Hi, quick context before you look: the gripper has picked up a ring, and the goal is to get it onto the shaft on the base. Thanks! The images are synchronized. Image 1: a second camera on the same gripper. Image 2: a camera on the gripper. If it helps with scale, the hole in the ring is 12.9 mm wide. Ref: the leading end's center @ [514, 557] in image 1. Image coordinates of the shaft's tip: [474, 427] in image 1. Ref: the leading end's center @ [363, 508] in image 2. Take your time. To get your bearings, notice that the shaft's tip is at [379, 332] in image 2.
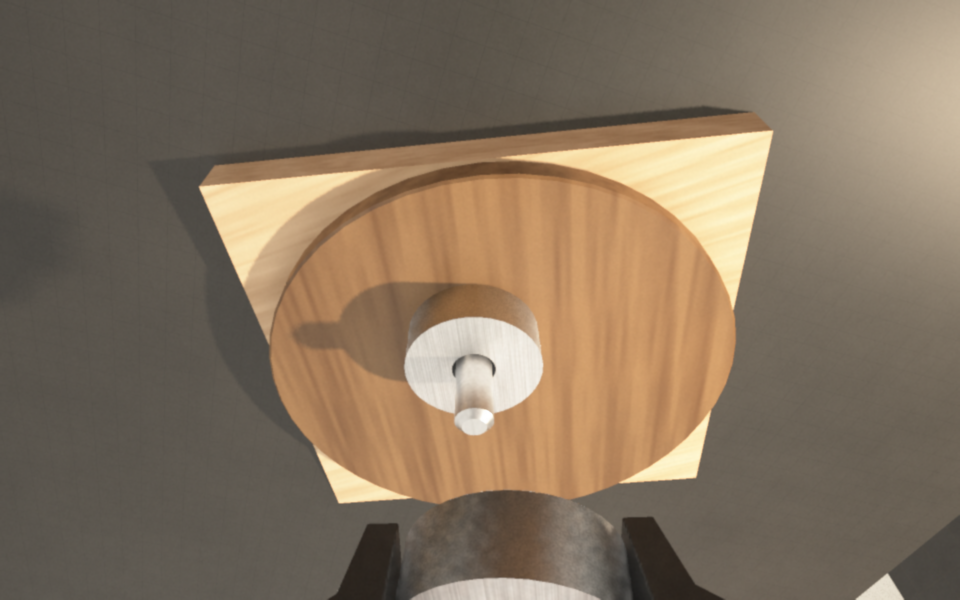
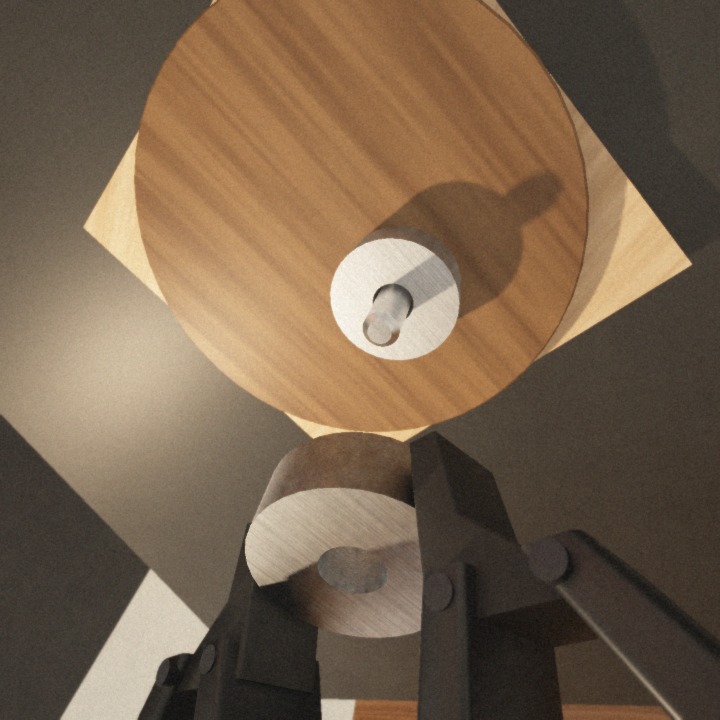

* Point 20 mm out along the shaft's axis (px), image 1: [475, 495]
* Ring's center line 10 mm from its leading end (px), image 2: [356, 547]
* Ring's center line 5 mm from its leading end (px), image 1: [513, 583]
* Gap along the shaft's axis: 44.4 mm
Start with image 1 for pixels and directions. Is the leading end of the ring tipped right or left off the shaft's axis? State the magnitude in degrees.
Right, 5 deg
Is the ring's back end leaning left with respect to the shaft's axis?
Yes
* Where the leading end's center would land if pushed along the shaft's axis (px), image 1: [503, 379]
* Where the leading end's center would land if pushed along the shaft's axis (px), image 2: [398, 391]
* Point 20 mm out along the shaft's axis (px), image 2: [362, 370]
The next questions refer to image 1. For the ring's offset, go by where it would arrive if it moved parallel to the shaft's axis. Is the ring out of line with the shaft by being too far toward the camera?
Yes
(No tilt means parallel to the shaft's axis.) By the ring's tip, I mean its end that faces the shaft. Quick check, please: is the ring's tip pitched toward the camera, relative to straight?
No
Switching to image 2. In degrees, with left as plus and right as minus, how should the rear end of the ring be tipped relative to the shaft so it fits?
+5°
